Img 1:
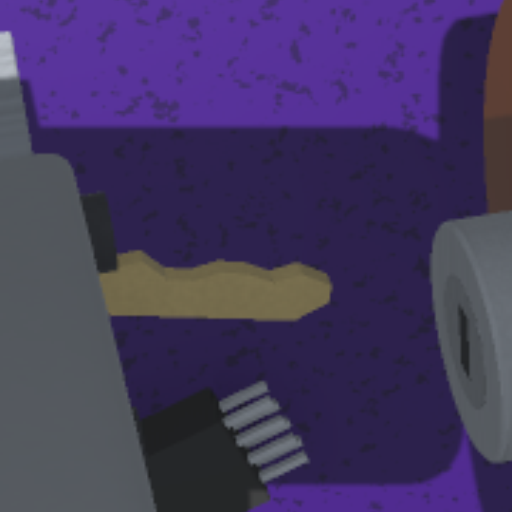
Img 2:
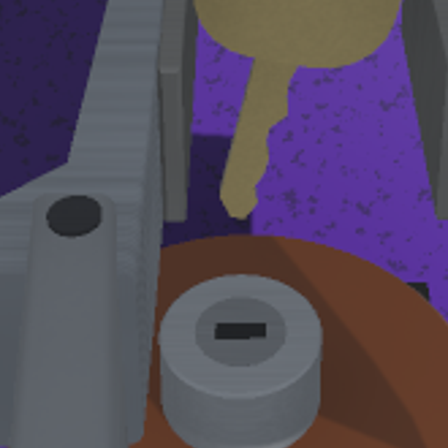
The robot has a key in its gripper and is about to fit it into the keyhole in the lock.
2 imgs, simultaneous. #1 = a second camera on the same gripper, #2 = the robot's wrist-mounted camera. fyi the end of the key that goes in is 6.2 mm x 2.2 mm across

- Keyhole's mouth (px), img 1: [464, 341]
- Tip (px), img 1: [327, 288]
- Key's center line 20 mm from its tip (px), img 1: [119, 281]
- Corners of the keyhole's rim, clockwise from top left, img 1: [458, 301], [468, 318], [470, 381], [461, 363]
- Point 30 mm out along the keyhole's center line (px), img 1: [130, 394]
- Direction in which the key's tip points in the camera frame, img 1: [1.00, 0.03, 0.02]
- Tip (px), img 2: [237, 212]
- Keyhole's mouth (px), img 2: [240, 330]
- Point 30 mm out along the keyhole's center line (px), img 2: [239, 150]
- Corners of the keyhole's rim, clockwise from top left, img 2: [215, 323], [266, 322], [266, 338], [214, 339]
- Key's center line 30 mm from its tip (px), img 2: [286, 31]
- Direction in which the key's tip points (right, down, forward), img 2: [-0.22, 0.88, 0.43]
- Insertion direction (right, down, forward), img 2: [-0.01, 0.89, 0.46]
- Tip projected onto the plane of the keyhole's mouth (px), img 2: [238, 264]
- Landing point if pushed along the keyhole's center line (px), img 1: [425, 272]
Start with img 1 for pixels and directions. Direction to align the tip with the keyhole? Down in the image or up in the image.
Down
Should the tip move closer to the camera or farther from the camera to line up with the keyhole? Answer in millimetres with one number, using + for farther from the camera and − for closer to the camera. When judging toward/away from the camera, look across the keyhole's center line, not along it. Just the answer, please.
-10.5
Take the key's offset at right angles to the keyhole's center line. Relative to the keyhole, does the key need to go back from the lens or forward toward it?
Forward toward the lens, 10.5 mm.
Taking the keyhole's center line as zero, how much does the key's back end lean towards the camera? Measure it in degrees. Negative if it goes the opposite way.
6
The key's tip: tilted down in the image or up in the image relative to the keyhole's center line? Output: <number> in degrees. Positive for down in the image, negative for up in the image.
11
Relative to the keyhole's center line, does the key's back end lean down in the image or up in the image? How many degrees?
Up, 11°
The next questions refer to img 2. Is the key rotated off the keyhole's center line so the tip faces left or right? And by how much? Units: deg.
Left, 12°
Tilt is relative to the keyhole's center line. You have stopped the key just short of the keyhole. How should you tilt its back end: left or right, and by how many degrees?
Left, 12°
